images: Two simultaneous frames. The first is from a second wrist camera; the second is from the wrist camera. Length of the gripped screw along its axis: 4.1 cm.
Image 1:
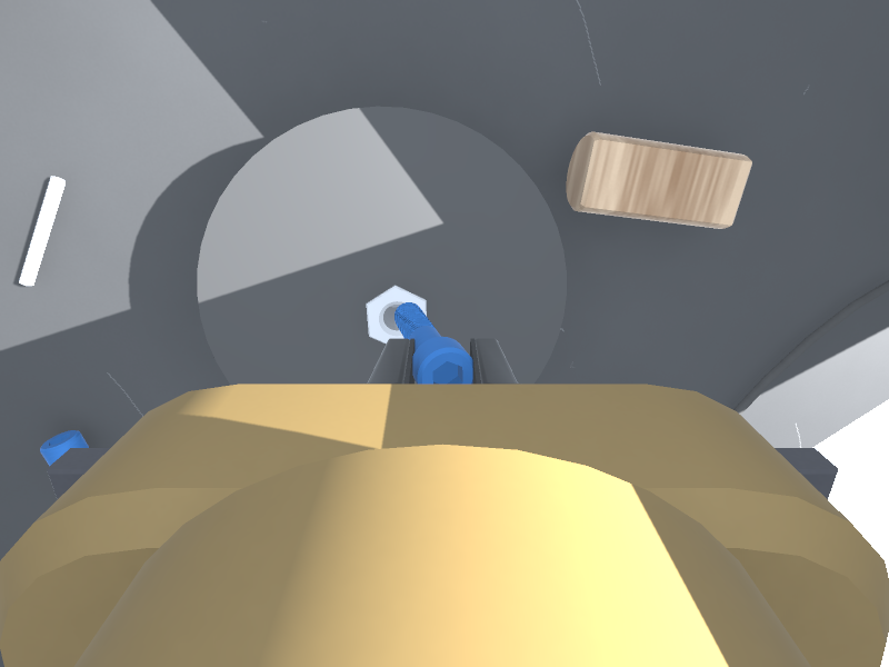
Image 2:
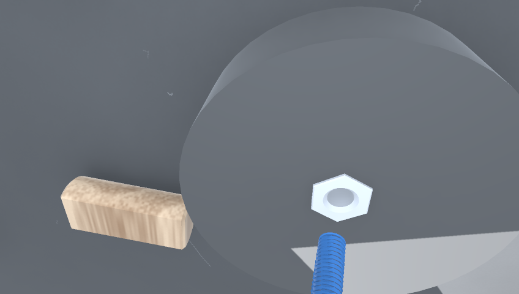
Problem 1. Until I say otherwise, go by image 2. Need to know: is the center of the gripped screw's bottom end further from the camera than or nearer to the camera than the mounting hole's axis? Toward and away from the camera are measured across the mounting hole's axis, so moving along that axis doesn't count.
Further
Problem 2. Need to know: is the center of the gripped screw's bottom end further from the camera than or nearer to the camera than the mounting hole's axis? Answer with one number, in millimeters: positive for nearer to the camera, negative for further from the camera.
-4
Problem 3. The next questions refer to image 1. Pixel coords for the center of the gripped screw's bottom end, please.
(407, 315)
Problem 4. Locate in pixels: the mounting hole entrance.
(397, 318)
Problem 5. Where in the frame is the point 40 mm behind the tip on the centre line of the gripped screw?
(446, 374)
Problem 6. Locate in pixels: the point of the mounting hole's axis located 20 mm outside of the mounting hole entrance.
(400, 344)
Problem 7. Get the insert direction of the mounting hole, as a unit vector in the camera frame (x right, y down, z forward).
[-0.13, -0.36, 0.92]
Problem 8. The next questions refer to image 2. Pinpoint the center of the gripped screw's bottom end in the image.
(332, 240)
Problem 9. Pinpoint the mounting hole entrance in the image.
(340, 200)
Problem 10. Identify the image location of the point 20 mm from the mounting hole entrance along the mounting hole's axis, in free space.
(346, 255)
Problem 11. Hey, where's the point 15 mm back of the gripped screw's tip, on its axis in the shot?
(327, 287)
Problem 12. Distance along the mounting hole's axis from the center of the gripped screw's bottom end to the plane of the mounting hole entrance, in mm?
12 mm
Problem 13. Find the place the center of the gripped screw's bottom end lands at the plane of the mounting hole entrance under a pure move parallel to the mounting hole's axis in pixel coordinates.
(330, 211)
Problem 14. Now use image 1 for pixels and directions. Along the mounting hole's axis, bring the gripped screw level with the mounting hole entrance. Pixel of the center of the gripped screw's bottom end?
(405, 302)
